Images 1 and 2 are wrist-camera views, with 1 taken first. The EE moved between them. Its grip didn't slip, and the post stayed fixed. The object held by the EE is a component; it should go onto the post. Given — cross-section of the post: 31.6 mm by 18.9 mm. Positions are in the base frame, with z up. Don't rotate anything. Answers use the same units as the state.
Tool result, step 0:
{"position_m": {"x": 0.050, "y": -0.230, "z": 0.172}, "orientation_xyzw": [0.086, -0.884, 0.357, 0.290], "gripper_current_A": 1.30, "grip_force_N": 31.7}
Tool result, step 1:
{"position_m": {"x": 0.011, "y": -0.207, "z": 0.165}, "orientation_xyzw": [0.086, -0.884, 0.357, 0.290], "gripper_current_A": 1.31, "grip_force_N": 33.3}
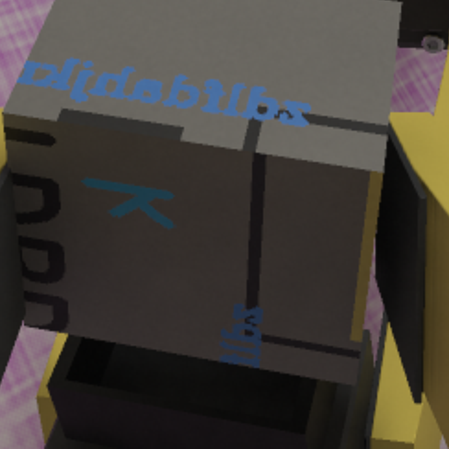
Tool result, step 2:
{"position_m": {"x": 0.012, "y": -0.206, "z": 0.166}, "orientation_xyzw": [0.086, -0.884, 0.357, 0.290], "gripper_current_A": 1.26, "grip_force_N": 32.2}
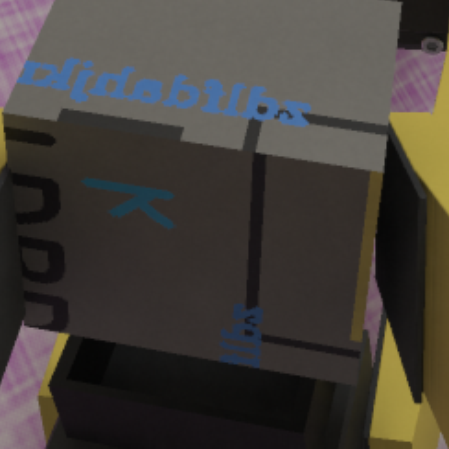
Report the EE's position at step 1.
{"x": 0.011, "y": -0.207, "z": 0.165}
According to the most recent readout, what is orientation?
[0.086, -0.884, 0.357, 0.290]
